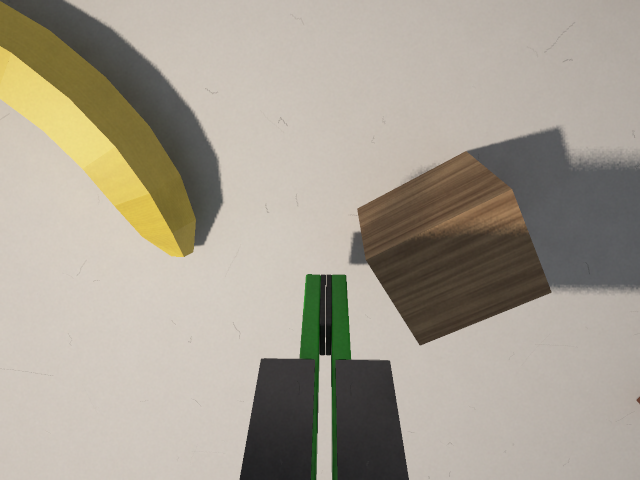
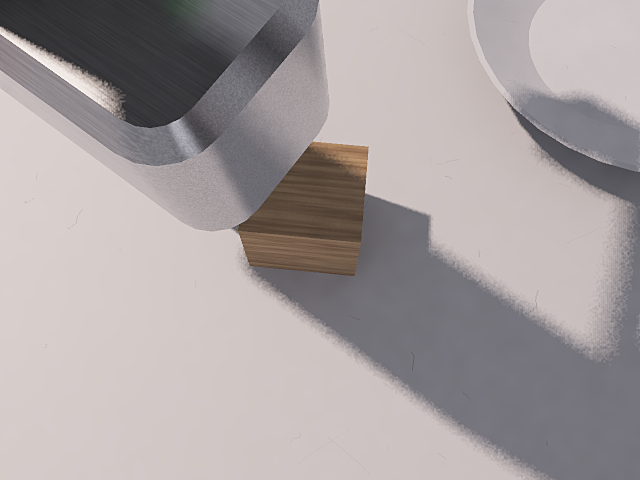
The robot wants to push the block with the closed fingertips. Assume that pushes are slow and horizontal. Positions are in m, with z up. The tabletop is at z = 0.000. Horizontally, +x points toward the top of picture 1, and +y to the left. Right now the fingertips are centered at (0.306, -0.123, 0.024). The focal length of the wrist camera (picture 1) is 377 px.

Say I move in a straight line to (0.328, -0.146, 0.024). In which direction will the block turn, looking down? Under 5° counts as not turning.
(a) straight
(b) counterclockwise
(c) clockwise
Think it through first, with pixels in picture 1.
The push goes from (325, 289) to (387, 241).
In picture 1, it goes mostly right.
The center of mass is at (443, 245). Projected to the push's height, it's at (446, 250).
The push's line passes above the center of mass.
Pushing right, above the center of mass, turns it clockwise.
Answer: c

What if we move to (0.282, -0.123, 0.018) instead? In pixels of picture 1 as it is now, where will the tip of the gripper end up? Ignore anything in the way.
(325, 325)

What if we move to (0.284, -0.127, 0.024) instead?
(335, 331)

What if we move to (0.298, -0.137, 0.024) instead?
(361, 305)

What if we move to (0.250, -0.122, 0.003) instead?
(322, 353)

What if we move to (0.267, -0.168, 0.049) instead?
(443, 412)
